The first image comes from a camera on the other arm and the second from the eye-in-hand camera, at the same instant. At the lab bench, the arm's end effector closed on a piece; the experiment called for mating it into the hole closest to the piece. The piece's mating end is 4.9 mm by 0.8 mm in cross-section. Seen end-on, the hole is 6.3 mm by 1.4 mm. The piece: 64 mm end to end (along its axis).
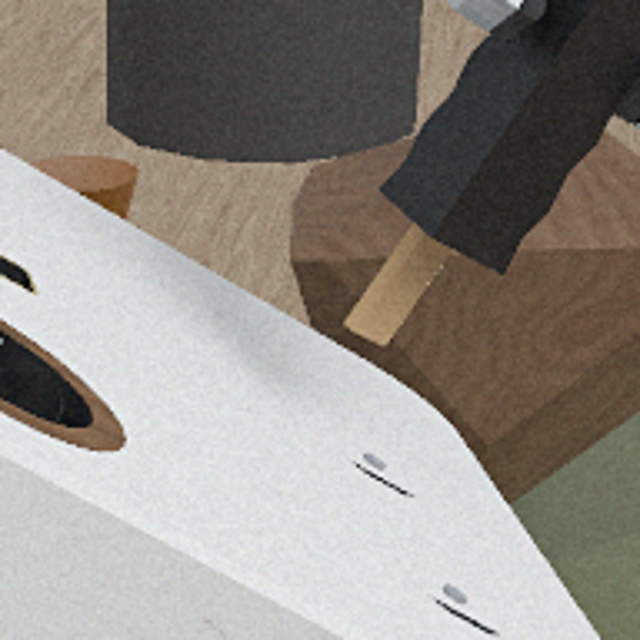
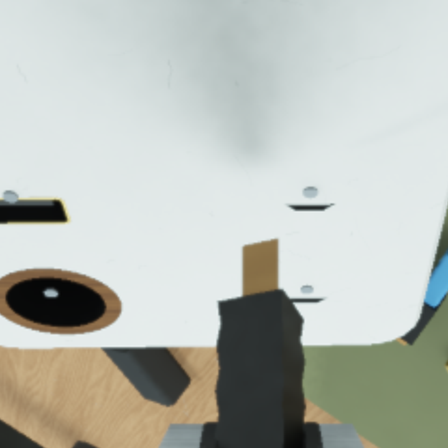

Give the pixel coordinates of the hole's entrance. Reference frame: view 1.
[384, 481]

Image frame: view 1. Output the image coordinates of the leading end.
[367, 337]

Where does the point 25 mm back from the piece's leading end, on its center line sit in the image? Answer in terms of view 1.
[563, 56]

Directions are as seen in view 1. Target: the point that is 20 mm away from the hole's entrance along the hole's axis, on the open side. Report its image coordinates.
[538, 265]

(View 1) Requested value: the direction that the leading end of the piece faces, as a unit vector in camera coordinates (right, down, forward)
[-0.53, 0.77, 0.35]

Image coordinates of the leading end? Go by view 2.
[261, 243]

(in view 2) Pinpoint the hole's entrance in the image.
[309, 207]

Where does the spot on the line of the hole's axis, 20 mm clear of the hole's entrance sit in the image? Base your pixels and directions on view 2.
[312, 342]

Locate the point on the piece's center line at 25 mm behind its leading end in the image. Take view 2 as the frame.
[261, 427]

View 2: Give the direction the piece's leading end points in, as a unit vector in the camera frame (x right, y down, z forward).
[0.00, -0.92, 0.39]

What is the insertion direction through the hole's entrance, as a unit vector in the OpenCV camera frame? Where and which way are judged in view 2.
[0.00, -0.92, 0.39]

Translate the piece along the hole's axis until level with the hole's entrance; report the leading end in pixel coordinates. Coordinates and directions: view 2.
[261, 188]

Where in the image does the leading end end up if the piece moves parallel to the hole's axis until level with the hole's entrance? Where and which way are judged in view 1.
[306, 424]

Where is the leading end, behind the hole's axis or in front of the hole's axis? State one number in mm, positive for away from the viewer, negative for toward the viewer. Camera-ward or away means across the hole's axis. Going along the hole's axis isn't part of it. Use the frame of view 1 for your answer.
1

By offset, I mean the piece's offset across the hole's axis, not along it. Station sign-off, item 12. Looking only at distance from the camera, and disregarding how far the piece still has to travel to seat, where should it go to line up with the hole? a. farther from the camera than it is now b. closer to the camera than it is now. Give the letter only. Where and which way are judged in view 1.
b

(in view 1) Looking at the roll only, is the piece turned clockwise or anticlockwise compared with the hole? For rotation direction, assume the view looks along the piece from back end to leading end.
Anticlockwise

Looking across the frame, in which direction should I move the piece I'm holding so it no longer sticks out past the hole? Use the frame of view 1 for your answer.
To the right.

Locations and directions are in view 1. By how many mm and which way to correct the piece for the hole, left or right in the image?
7 mm right
